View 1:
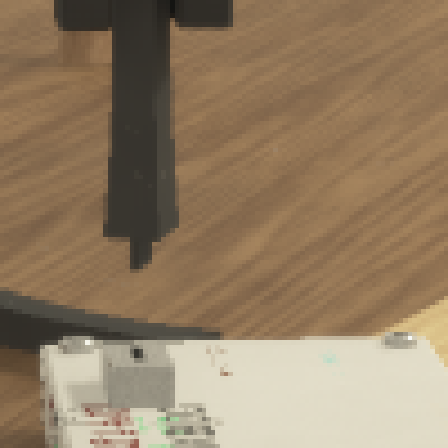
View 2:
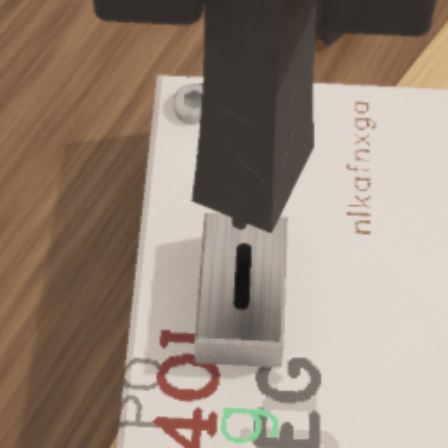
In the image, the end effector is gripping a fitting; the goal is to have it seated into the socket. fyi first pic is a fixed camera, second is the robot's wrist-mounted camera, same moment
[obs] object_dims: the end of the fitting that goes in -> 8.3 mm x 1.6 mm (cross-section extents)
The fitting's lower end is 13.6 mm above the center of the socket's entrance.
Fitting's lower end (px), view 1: (141, 266)
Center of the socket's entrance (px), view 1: (137, 354)
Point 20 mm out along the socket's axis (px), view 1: (138, 229)
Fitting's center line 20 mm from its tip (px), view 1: (141, 140)
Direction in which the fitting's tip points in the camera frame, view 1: [0.00, 0.97, 0.24]
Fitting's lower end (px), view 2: (252, 199)
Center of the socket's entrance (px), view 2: (242, 275)
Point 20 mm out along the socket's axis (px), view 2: (246, 187)
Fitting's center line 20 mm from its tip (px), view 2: (257, 93)
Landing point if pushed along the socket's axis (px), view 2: (249, 258)
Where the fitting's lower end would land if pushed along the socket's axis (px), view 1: (141, 350)
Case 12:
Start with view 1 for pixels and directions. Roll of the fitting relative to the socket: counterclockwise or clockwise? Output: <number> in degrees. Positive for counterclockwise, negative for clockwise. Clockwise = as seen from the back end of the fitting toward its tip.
-21
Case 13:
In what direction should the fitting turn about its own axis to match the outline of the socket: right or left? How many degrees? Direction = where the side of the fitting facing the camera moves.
21° right
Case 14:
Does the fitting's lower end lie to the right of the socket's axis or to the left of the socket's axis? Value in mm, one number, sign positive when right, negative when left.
0
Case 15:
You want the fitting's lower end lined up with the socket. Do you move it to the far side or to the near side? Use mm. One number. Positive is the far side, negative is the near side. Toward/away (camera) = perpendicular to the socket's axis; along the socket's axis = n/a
-2
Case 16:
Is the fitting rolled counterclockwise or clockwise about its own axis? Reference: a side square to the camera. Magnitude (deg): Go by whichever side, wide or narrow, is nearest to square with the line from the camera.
Hard to tell from this view: probably between 42° clockwise and 2° clockwise. A closer look or another angle would help.
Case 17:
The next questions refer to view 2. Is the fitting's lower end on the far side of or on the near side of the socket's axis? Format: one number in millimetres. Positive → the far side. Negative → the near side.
2
